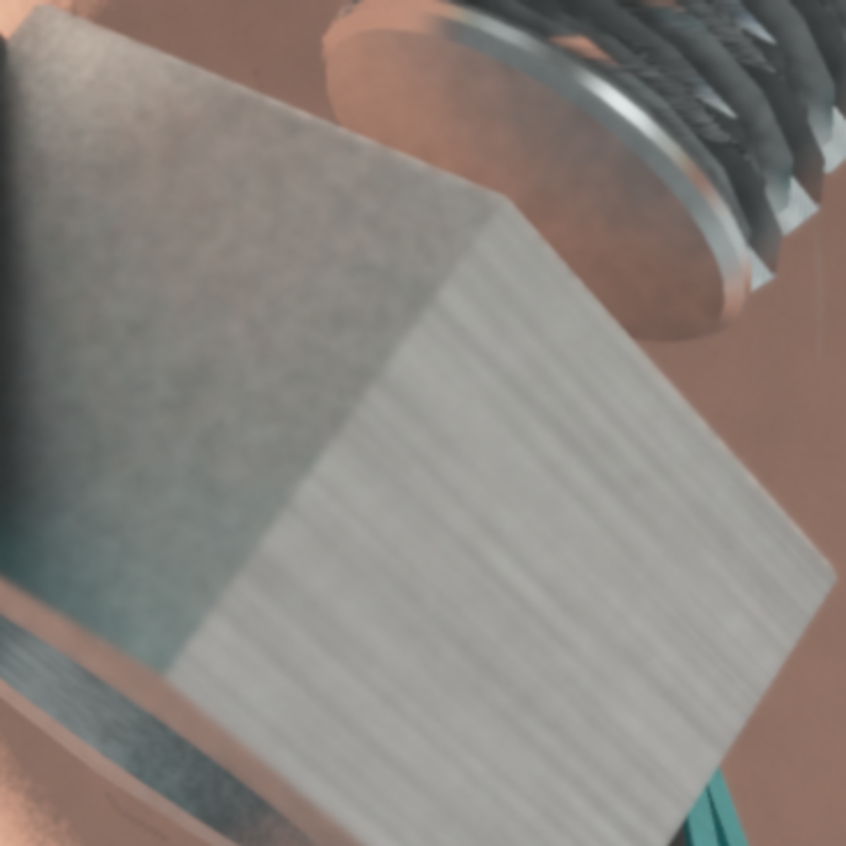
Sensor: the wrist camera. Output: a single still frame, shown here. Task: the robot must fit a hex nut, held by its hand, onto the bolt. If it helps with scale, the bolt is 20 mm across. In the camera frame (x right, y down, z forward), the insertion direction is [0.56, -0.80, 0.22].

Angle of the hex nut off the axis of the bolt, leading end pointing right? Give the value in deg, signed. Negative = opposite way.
0
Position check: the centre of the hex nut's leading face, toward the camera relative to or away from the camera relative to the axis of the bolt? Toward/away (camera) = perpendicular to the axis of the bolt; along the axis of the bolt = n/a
Toward
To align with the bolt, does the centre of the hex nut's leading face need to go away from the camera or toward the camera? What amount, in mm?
2.5 mm away
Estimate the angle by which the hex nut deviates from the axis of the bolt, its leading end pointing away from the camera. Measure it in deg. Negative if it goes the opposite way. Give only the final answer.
0
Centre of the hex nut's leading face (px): x=392, y=357
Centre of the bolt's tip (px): x=520, y=193
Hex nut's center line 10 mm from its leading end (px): x=237, y=575
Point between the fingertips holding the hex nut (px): x=236, y=473
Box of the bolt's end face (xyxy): [326, 29, 724, 342]
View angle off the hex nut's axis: 72 degrees
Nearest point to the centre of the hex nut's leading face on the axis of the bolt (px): x=388, y=379
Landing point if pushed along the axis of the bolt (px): x=528, y=166
